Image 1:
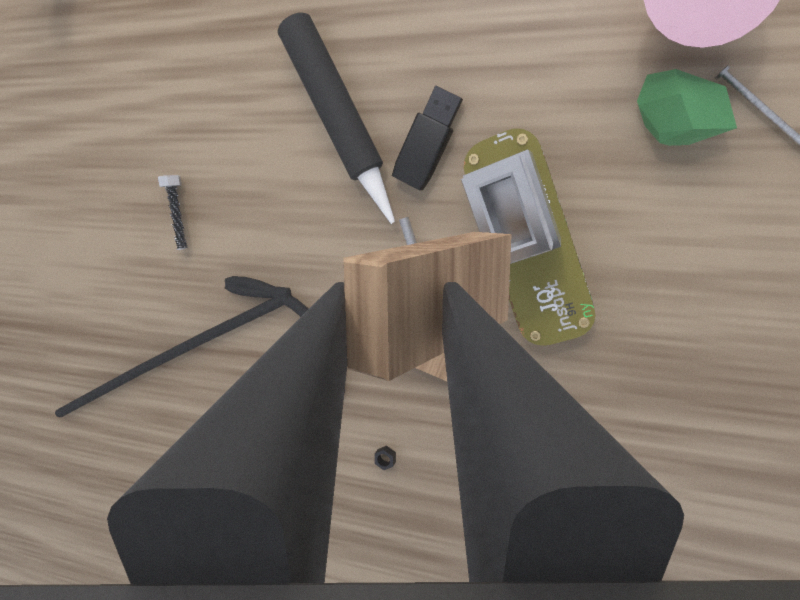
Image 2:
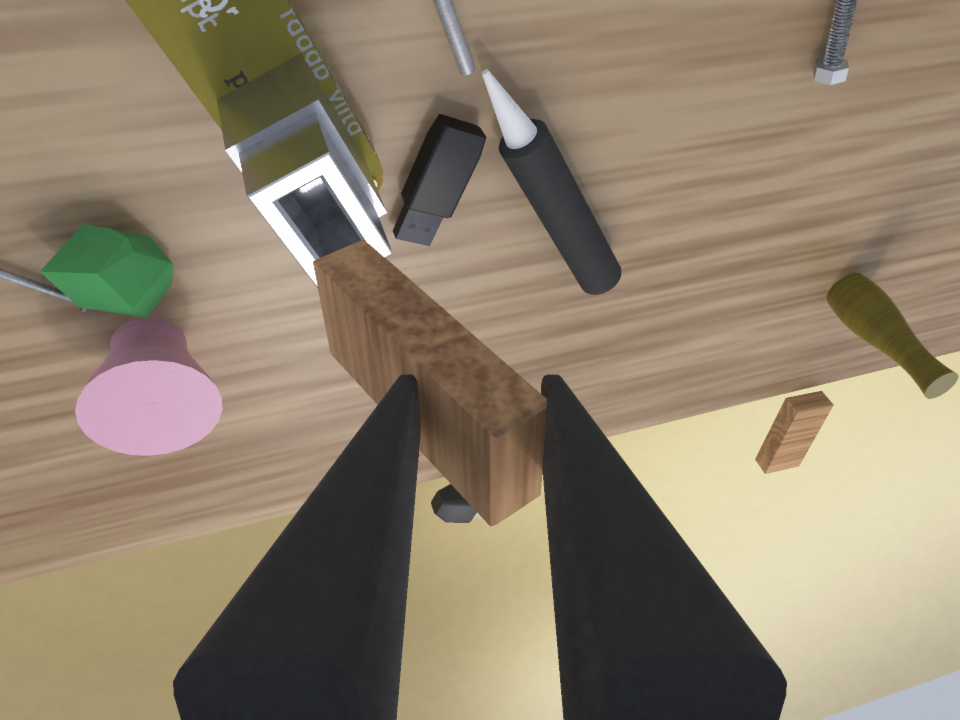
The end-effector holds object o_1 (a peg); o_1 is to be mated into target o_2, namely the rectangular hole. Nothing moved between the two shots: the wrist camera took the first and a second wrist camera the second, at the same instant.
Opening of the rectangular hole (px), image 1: (505, 214)
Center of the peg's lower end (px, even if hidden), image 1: (492, 275)
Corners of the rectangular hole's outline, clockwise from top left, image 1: (478, 187), (510, 175), (532, 241), (501, 251)
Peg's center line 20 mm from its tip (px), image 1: (449, 290)
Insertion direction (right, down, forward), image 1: [0.29, -0.22, 0.93]
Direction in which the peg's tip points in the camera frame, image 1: [0.60, -0.20, 0.77]
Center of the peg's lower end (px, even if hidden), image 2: (344, 296)
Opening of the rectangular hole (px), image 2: (324, 227)
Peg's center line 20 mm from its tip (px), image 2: (408, 358)
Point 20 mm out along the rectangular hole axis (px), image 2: (341, 282)
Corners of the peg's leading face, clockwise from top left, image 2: (314, 261), (359, 241), (371, 328), (331, 348)
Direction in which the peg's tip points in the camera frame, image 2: [-0.61, -0.55, 0.57]
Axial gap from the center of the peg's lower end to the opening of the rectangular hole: 39.6 mm
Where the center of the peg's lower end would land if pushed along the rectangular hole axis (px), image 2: (309, 180)
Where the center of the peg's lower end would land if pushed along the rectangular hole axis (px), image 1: (508, 253)

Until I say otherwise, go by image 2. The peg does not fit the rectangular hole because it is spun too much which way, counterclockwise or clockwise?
clockwise

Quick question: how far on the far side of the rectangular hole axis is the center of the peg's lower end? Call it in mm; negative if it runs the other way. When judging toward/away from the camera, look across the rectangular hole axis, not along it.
-12.4

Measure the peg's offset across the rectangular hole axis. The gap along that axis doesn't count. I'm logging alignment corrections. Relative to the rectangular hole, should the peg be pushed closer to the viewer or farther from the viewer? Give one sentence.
It should be pushed farther from the viewer.

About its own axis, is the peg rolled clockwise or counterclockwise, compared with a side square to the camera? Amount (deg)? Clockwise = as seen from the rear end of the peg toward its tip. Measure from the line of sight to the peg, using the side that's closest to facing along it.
Clockwise, 27°

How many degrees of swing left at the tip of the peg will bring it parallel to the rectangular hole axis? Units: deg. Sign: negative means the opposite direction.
-20

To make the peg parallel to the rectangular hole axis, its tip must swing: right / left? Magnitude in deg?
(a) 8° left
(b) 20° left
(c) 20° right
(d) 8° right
c
